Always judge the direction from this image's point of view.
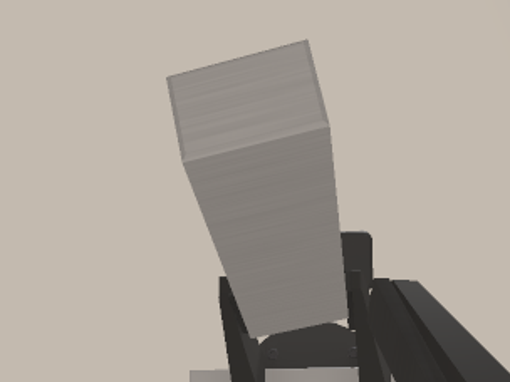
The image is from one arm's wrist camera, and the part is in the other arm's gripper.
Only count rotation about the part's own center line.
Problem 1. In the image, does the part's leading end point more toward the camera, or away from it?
Toward

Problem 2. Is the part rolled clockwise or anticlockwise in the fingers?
Anticlockwise

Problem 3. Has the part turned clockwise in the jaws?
No
